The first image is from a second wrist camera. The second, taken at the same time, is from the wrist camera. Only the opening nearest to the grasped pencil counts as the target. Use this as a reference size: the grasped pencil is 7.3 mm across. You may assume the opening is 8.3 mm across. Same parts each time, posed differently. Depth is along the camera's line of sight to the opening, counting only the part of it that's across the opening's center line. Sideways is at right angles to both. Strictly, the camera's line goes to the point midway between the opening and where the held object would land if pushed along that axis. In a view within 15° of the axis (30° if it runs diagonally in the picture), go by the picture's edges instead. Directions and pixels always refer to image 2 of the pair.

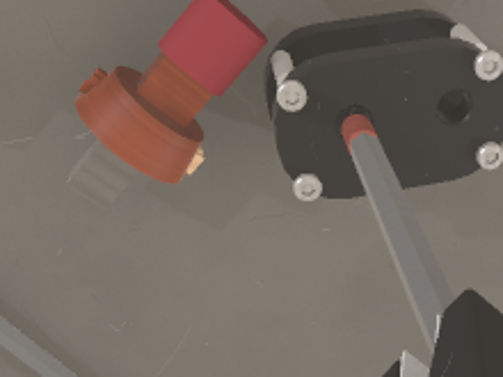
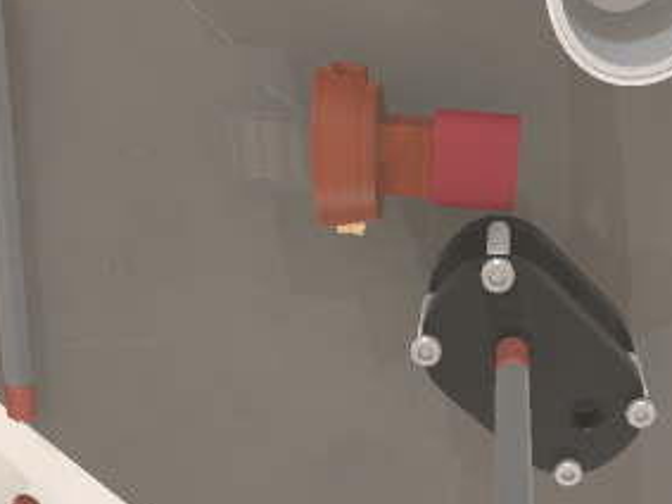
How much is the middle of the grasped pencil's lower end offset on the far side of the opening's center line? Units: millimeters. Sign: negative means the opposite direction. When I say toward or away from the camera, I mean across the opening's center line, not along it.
0.0

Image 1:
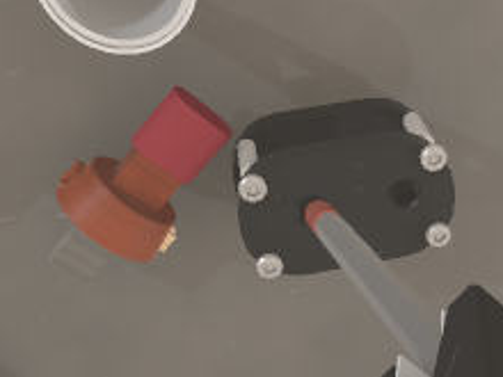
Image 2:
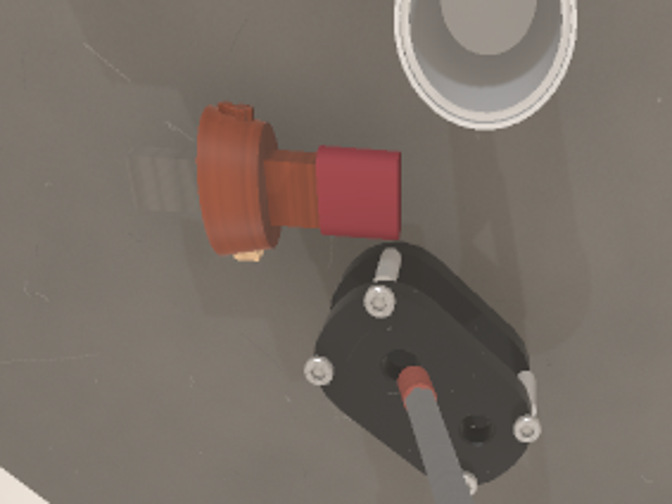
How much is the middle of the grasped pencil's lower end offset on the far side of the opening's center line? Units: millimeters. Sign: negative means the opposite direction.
-3.8

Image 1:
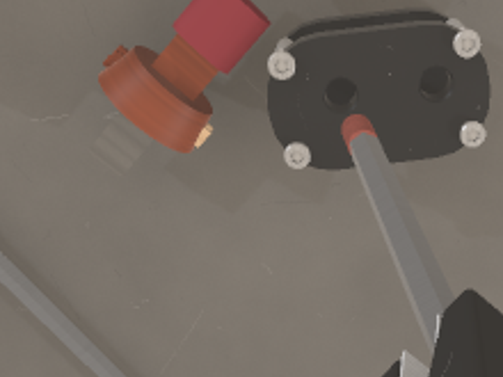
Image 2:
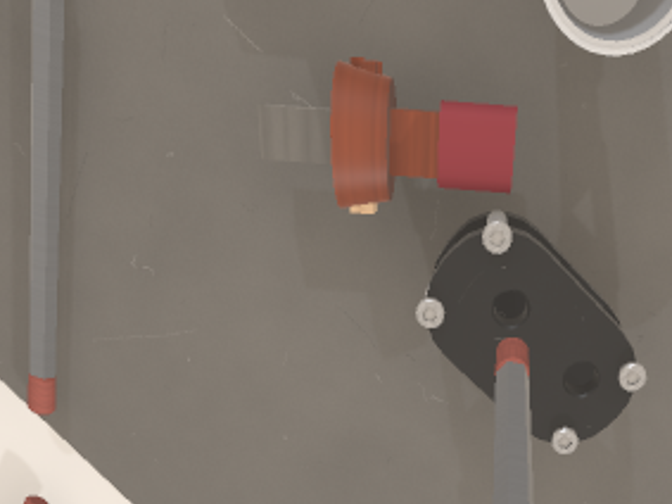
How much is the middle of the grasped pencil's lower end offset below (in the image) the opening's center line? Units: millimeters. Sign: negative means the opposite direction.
4.0

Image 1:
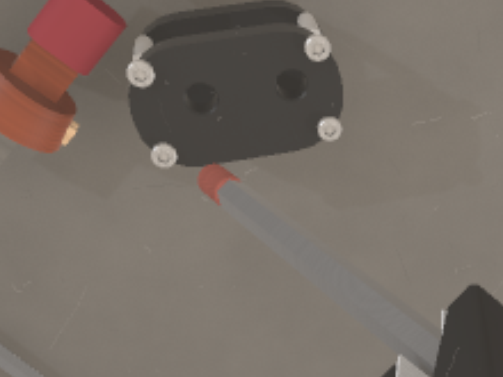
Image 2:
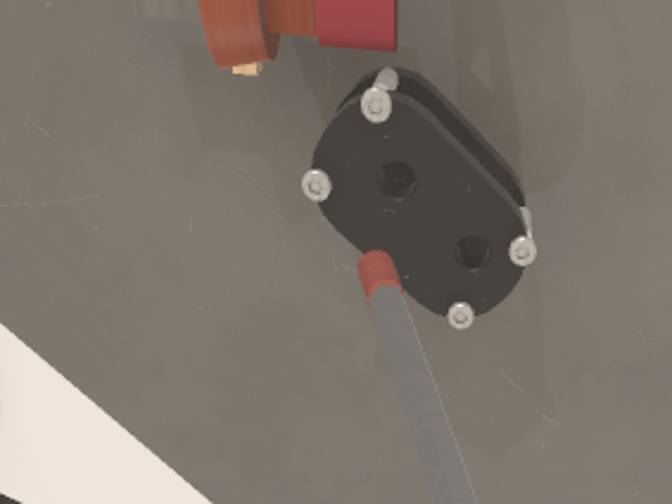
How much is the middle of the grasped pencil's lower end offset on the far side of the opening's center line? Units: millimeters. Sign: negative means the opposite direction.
1.5
